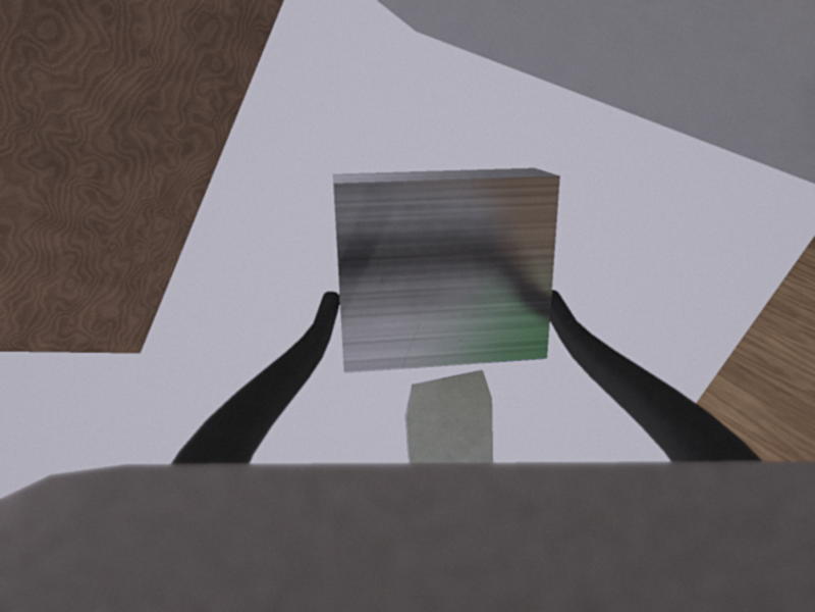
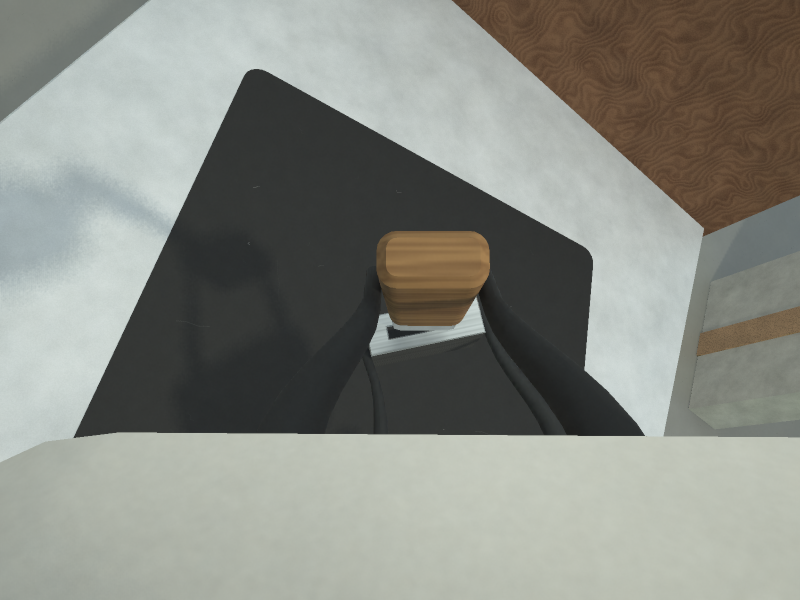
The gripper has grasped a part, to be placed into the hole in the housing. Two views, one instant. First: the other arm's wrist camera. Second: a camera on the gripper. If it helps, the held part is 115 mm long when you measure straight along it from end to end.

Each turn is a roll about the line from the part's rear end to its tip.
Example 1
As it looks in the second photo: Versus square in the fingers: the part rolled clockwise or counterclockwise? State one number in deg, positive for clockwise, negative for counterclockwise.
0.0

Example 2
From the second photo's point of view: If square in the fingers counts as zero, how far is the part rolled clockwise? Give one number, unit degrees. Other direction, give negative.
0.0
